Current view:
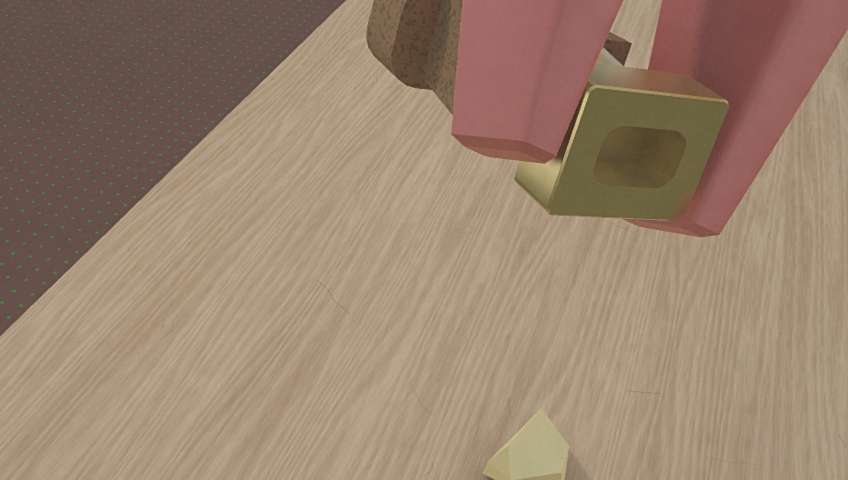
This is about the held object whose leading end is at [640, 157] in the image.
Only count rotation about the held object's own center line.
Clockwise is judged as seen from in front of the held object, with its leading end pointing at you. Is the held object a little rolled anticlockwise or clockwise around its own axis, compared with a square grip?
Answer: anticlockwise
